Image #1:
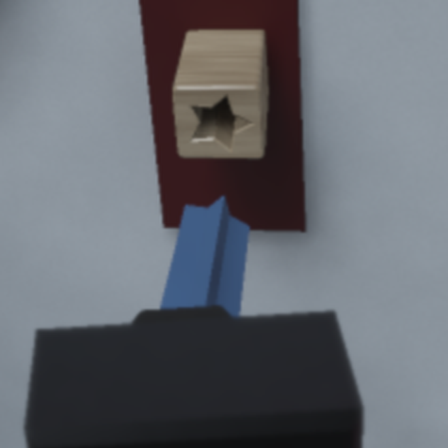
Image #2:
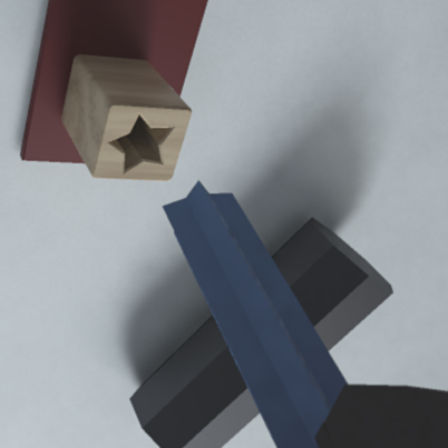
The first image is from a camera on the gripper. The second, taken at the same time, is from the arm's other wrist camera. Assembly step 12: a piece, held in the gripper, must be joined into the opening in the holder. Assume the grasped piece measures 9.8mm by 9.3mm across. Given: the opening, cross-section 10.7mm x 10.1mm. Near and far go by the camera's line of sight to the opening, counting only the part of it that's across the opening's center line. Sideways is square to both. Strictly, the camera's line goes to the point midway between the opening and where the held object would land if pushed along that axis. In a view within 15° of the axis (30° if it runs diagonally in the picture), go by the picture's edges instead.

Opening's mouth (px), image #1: (218, 123)
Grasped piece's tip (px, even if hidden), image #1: (214, 222)
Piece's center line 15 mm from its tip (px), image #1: (204, 280)
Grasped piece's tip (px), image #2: (194, 205)
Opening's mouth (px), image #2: (141, 144)
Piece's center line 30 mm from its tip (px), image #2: (296, 394)
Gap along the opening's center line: 22.8 mm
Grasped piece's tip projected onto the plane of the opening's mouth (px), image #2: (139, 129)
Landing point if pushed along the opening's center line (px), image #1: (226, 137)

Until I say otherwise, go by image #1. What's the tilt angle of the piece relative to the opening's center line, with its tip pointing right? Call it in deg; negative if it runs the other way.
1.5

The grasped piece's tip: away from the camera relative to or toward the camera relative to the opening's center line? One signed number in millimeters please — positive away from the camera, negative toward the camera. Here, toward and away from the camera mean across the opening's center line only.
2.4

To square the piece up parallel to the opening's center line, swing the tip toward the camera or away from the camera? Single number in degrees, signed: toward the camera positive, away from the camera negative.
8.5

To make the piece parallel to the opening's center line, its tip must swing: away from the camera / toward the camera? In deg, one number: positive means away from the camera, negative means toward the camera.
-8.5

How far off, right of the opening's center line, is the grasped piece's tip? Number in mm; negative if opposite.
1.6

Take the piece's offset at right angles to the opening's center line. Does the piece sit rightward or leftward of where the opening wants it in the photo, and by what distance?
Rightward, 1.6 mm
